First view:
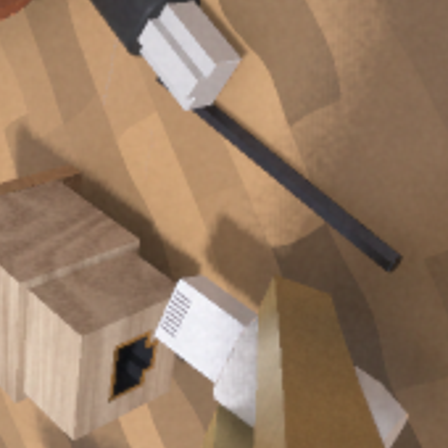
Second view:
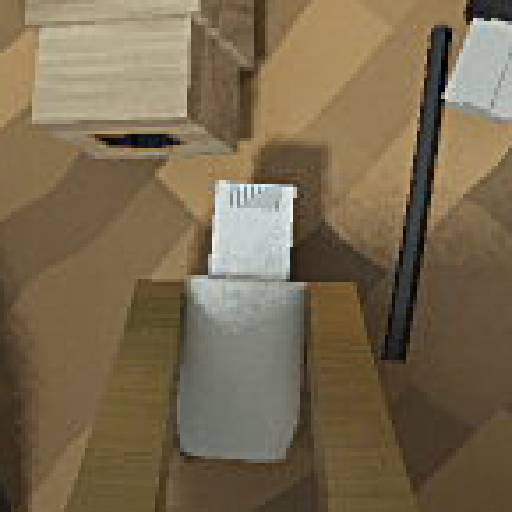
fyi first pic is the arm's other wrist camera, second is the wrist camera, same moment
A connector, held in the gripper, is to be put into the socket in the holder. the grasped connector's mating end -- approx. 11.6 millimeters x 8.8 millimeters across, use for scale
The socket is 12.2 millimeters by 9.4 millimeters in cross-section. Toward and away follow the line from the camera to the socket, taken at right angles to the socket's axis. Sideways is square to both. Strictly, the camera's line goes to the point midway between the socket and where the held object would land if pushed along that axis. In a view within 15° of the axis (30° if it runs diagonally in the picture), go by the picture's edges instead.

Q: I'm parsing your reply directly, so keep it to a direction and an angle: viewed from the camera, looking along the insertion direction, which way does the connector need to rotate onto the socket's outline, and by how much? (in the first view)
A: counterclockwise 17°
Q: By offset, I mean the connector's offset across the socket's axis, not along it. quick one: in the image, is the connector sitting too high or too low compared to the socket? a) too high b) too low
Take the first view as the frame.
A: a
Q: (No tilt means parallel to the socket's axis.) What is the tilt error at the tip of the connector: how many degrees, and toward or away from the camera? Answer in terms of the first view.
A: 7° toward the camera
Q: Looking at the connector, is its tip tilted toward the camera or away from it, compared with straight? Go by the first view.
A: toward
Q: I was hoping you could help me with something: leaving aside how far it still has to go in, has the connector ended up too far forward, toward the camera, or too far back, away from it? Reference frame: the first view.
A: forward
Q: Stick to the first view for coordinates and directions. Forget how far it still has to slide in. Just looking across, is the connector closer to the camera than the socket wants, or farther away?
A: closer
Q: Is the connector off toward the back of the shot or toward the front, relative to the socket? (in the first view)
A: Toward the front
